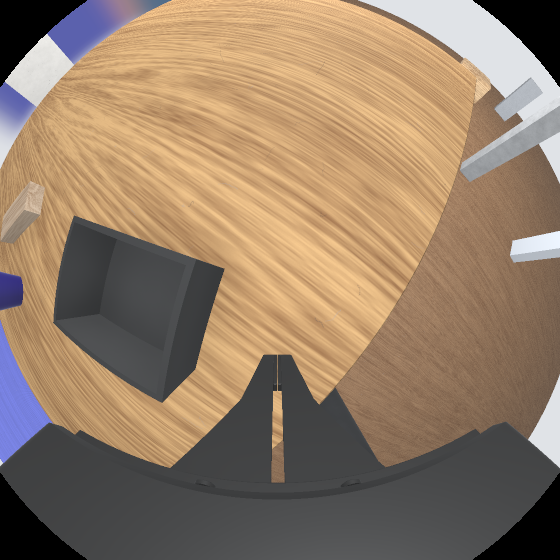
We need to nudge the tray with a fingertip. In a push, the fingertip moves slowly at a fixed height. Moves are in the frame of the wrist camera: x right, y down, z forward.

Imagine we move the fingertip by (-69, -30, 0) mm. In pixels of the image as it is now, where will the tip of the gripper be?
(176, 310)

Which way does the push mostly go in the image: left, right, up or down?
left

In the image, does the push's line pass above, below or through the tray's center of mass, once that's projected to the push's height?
Through it

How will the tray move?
It slides along with almost no turn.

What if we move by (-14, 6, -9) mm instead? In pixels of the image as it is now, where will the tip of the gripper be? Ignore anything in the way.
(254, 370)

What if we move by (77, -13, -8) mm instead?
(392, 336)

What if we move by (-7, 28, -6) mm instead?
(266, 397)
